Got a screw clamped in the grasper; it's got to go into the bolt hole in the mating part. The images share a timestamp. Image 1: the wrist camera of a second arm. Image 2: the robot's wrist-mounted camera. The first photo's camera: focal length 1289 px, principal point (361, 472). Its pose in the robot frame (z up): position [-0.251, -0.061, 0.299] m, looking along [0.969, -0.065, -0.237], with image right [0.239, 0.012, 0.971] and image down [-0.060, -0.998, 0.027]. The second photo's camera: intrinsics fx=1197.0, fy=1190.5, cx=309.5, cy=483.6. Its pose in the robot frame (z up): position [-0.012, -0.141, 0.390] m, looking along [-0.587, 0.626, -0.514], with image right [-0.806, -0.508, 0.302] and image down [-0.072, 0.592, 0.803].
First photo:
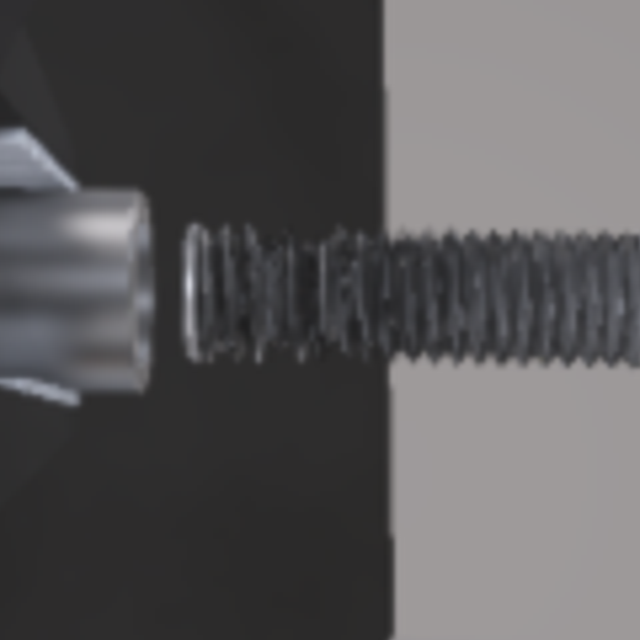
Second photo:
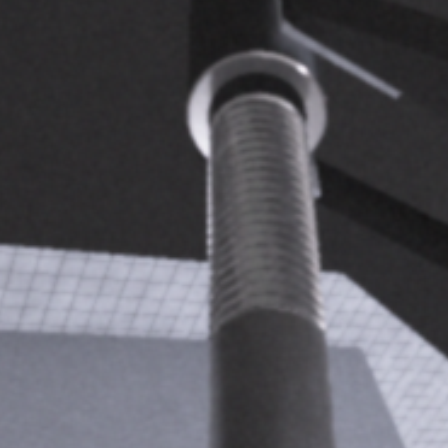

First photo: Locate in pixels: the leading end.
(188, 293)

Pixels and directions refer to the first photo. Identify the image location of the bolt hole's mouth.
(143, 292)

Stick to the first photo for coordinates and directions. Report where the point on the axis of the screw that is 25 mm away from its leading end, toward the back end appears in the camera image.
(408, 297)

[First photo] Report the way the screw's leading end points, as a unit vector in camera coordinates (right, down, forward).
[-1.00, -0.01, -0.05]

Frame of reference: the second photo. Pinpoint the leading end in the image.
(258, 135)

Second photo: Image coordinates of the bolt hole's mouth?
(257, 118)

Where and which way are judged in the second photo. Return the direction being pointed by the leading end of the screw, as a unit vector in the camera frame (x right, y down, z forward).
[-0.06, -0.75, 0.66]

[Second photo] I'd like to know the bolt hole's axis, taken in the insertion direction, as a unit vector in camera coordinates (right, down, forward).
[-0.06, -0.75, 0.66]

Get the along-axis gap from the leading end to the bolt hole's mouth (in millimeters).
5.1

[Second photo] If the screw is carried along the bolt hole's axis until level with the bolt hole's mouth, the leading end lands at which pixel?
(257, 118)

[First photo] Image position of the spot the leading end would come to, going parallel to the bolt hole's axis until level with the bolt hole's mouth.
(143, 292)

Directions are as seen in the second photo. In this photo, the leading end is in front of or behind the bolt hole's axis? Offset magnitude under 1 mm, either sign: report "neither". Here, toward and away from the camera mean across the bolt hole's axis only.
neither
